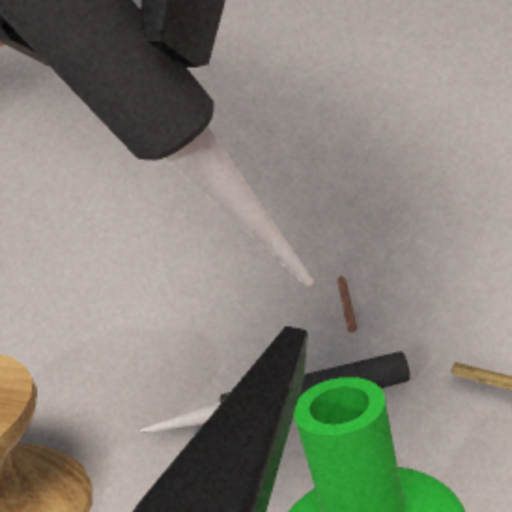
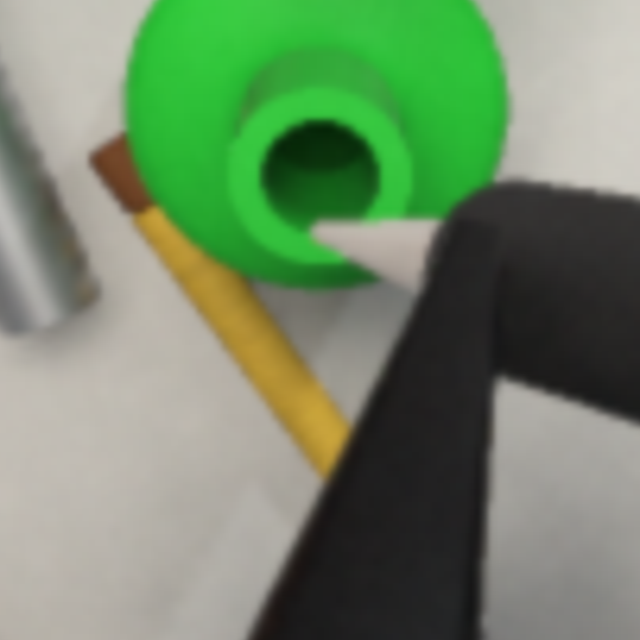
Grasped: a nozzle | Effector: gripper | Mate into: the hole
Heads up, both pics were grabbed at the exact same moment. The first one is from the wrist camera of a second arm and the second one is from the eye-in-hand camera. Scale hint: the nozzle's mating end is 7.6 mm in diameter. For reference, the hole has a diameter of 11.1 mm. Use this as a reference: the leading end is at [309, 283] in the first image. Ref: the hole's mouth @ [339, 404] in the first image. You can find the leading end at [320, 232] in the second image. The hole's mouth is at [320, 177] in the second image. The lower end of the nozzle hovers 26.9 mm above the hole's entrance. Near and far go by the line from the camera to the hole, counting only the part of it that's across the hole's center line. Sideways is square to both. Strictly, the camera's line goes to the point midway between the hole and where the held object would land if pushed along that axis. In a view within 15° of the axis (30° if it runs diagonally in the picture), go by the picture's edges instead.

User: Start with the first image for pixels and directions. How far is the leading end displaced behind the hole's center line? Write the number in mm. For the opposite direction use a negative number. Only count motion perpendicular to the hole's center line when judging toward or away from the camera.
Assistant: -1.2
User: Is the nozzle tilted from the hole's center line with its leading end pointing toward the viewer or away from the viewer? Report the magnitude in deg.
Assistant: Away, 2.3°
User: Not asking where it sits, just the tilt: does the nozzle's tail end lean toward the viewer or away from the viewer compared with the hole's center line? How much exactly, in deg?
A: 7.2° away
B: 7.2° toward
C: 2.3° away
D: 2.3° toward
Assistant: D
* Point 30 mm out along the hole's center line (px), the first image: [305, 262]
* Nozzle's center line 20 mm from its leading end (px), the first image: [225, 186]
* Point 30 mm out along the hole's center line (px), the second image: [321, 256]
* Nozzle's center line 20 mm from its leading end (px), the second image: [440, 260]
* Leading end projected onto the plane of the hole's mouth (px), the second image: [319, 164]
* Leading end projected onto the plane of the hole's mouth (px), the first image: [339, 408]
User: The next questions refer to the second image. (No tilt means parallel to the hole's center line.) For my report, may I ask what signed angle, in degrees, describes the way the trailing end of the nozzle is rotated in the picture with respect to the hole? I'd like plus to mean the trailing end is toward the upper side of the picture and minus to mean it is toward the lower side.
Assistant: +5.8°
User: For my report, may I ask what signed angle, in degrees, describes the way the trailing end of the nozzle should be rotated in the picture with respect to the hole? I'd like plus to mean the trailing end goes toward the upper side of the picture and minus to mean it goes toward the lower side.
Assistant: -5.8°
